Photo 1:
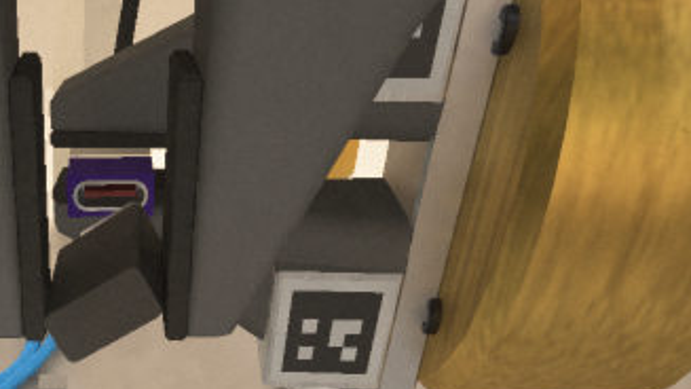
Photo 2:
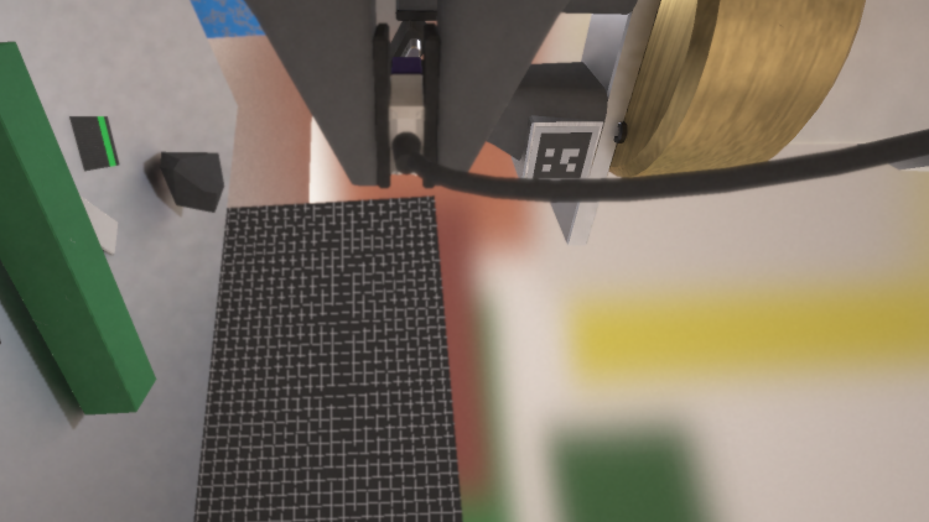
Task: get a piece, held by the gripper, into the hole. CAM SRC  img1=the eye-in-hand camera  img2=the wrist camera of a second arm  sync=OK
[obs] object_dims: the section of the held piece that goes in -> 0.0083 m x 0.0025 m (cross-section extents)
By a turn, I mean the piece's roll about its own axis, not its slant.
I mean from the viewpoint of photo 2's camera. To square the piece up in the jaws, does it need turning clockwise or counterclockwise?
counterclockwise

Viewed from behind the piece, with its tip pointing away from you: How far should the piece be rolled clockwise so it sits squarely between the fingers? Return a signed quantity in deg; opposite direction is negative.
+31.2

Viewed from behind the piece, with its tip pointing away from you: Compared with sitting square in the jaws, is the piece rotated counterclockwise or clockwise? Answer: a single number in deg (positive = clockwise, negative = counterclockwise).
-31.2

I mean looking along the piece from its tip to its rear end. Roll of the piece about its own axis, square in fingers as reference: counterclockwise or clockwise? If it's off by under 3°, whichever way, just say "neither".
clockwise
